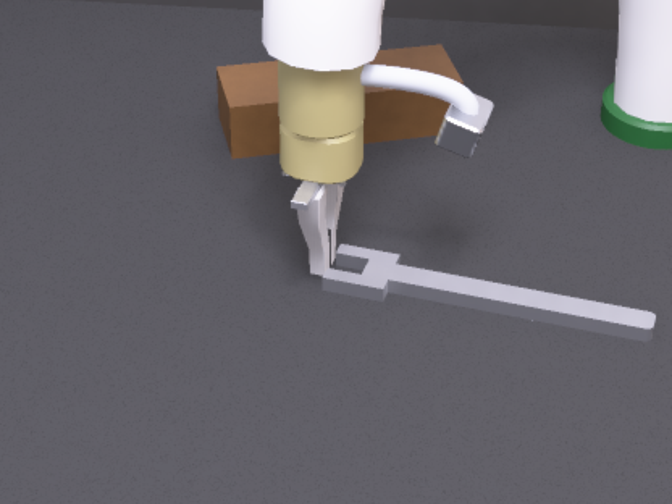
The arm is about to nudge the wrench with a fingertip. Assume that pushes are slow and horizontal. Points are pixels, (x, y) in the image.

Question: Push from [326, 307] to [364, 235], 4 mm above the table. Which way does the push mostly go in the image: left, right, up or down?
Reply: up

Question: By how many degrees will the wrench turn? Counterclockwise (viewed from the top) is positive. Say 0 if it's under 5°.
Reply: -30
